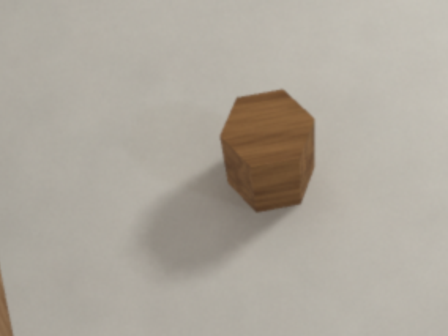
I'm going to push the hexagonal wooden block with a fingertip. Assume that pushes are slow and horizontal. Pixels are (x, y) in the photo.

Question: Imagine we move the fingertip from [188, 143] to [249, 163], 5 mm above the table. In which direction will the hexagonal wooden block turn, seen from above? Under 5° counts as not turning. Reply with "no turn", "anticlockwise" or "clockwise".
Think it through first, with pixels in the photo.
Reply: In the photo, it goes mostly right.
The center of mass is at [269, 152]. Projected to the push's height, it's at [271, 169].
The push's line passes through the center of mass.
Pushing right, through the center of mass, slides it with almost no turn.
Answer: no turn
